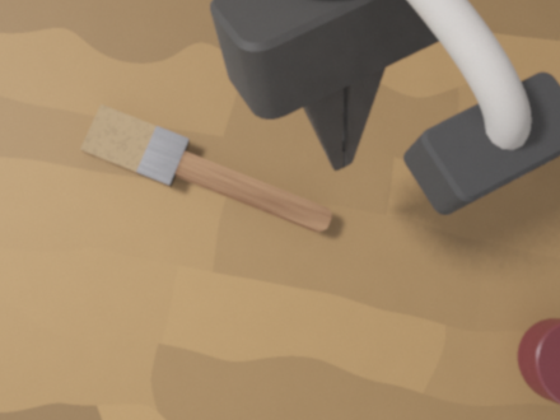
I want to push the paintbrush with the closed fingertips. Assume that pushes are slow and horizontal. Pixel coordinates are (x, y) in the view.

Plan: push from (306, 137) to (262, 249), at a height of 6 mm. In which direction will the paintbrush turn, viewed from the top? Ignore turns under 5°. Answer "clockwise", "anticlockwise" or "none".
clockwise
